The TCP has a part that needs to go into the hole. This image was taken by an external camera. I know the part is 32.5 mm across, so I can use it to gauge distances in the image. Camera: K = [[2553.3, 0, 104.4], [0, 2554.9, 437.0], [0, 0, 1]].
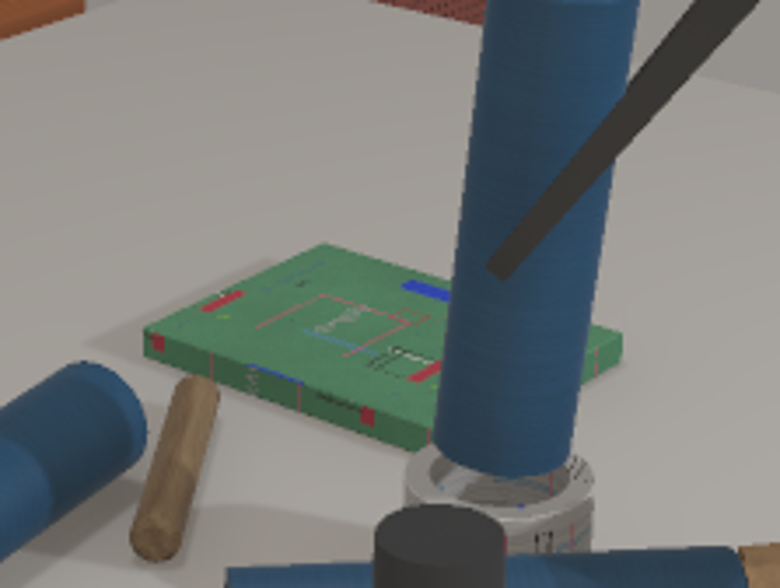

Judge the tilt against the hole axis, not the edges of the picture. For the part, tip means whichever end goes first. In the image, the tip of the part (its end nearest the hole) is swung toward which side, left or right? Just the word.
left
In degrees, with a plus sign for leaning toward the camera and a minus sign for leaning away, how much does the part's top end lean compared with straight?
+2°
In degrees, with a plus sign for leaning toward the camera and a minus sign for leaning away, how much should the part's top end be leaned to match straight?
-2°
